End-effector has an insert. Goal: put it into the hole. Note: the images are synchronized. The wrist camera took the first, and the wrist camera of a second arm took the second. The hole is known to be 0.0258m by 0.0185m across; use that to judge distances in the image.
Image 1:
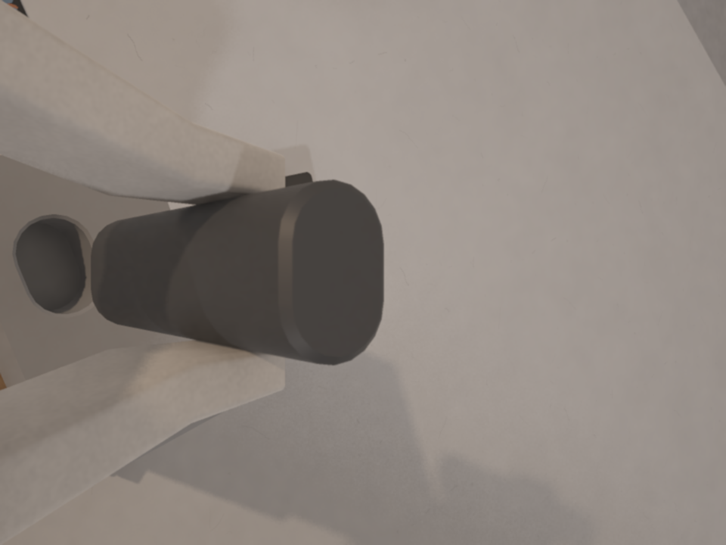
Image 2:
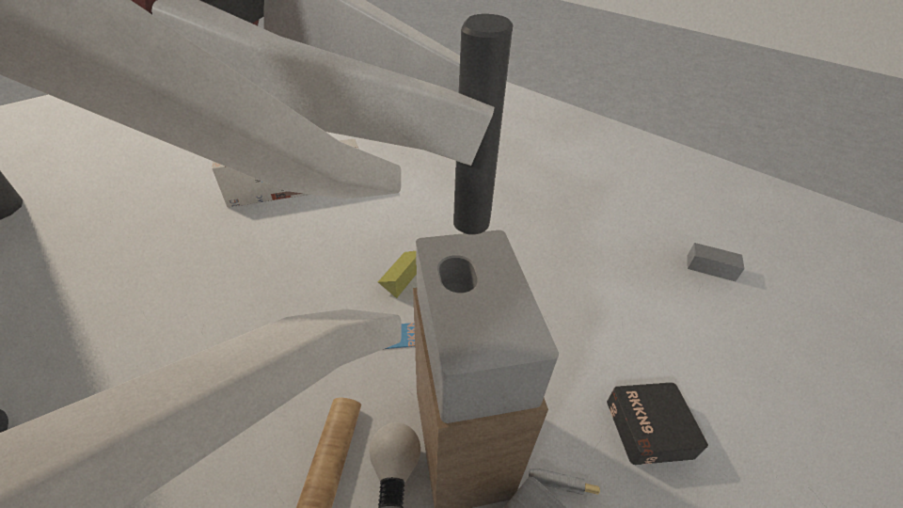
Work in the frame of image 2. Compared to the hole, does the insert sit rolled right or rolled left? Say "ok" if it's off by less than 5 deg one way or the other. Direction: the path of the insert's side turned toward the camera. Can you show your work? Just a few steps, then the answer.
Across its tip, its midline runs from [457, 218] to [487, 221]
Matched to the hole, that would run from [457, 221] to [487, 218]
So it's rolled about 21° left
=> left

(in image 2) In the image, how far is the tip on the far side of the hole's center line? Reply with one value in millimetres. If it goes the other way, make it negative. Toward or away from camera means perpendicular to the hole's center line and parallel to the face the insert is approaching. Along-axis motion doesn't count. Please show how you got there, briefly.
Image 2: tip at [472, 219], hole at [458, 273]
Image 1: tip at [127, 272], hole at [61, 266]
Let g be the gap along the axis, d the offset away from image 2's camera, and s the offset to the right in image 2
s ≈ 4.8 mm
In image 2 it looks 24.7 mm out along the axis: 0.7 g + 0.71 d - 0.01 s = 24.7
In image 1 it looks 2.0 mm across the axis (down is positive): -1.0 d - 0.04 s = 2.0
Solving: g = 37.6 mm, d = -2.2 mm
=> -2.2

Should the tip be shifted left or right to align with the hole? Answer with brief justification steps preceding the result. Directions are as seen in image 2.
Tip at [472, 219], hole at [458, 273]
Gap along the axis ≈ 37.3 mm
Pushed straight in, it lands at [467, 277]
Its miss has a component of 9.4 px right
Scale that way ≈ 1.94 px/mm
Offset = 9.4 / 1.94 = 4.8 mm
=> left
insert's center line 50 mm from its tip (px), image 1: [227, 272]
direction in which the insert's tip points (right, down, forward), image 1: [-0.61, 0.00, 0.79]
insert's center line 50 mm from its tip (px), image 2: [480, 115]
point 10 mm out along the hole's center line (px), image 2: [459, 259]
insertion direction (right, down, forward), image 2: [-0.04, 0.73, 0.68]
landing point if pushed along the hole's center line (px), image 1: [81, 272]
